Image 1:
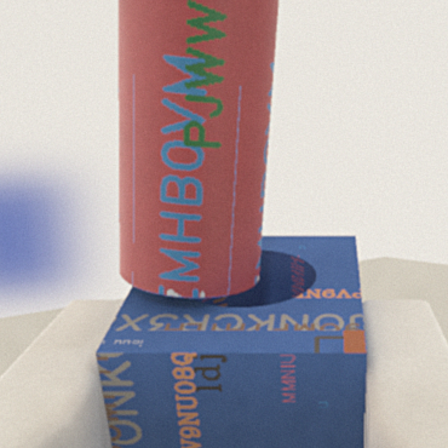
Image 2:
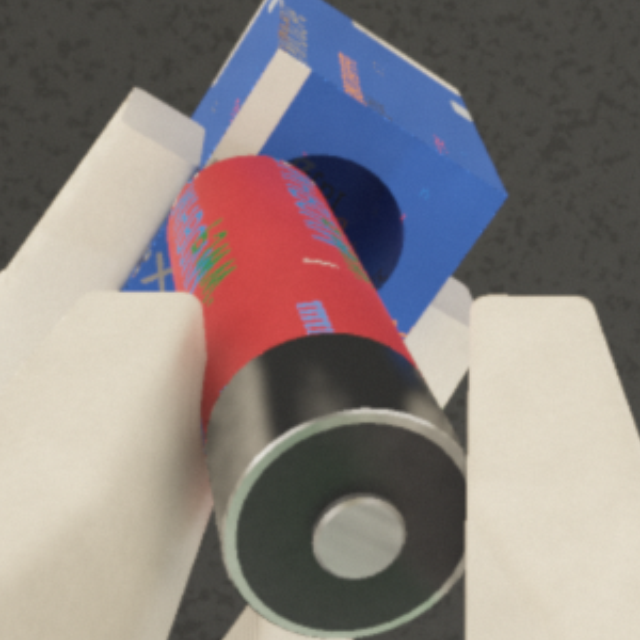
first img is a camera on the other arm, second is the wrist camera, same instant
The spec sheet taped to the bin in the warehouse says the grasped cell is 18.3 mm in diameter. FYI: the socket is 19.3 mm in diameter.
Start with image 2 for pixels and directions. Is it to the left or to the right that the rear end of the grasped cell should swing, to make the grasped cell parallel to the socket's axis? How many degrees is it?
left, 8 deg
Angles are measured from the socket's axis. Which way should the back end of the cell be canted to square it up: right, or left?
It should be canted left.
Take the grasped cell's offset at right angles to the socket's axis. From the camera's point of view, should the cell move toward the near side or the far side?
Toward the far side.
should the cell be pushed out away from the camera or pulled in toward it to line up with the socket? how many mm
pushed out away from the camera, 0.7 mm
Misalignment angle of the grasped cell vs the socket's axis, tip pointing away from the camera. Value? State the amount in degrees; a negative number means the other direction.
2
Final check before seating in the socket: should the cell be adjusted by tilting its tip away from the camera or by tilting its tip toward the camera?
It should be adjusted by tilting its tip 2° toward the camera.
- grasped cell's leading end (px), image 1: (190, 275)
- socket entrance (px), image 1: (247, 276)
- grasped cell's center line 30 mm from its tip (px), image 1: (198, 34)
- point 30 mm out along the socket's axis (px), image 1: (234, 46)
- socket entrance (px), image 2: (320, 235)
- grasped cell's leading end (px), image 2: (250, 232)
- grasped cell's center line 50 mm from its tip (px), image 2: (321, 432)
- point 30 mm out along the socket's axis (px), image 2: (327, 344)
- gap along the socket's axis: 1.7 mm
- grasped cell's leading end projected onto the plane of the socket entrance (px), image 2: (250, 227)
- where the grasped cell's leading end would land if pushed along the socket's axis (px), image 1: (191, 286)
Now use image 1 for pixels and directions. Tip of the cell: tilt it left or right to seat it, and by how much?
Right by 7°
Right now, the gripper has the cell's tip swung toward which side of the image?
Left
